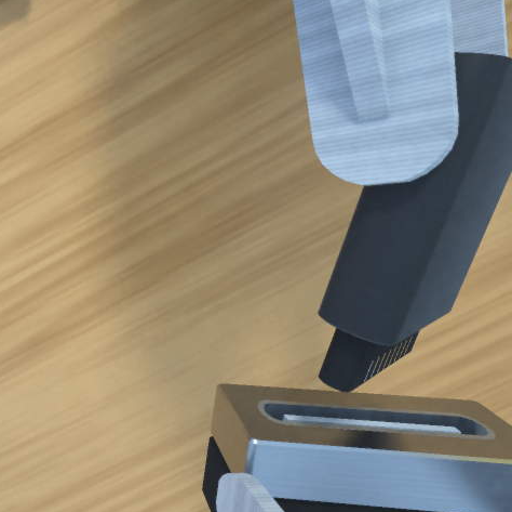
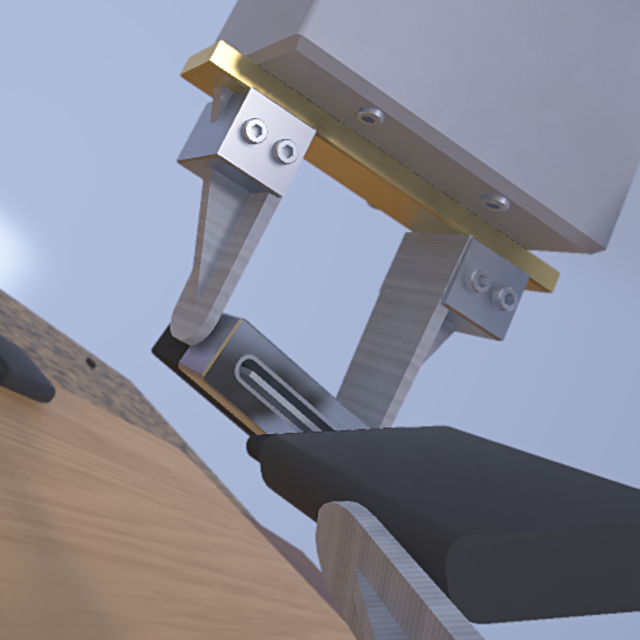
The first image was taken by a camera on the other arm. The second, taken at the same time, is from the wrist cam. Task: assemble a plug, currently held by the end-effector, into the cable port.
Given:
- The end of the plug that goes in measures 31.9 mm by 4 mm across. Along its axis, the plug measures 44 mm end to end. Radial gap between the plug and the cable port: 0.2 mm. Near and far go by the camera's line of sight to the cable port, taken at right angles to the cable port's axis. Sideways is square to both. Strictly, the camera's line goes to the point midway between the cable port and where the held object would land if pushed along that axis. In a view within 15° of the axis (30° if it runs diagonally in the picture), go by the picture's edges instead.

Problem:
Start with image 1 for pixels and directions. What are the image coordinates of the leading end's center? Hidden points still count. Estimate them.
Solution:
[368, 363]

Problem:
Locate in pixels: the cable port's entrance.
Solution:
[371, 418]

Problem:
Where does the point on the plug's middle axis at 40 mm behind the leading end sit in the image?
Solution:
[471, 107]

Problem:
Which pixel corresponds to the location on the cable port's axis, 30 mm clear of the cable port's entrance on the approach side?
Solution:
[414, 237]

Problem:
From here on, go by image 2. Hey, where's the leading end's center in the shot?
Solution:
[330, 442]

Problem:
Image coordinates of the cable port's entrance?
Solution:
[299, 414]

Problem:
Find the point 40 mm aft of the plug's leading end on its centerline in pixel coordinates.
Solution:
[552, 549]

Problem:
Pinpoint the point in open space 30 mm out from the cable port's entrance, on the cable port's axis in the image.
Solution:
[442, 484]

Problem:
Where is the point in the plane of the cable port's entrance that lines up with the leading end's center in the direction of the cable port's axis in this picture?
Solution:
[297, 425]

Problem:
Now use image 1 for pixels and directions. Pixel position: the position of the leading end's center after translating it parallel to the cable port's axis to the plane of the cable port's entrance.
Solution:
[357, 410]

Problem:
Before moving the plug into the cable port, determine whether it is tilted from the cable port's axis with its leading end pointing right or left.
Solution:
Left

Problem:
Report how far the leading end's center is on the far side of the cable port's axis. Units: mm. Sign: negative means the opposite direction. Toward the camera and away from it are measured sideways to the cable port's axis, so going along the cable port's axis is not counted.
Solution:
1.0

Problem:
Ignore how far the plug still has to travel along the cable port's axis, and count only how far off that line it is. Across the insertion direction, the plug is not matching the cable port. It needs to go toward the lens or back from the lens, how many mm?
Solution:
Toward the lens, 1.0 mm.

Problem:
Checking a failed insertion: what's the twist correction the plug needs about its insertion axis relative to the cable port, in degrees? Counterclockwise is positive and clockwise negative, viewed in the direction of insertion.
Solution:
-41°

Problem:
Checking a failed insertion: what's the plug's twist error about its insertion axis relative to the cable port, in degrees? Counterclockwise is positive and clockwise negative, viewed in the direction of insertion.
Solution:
41°
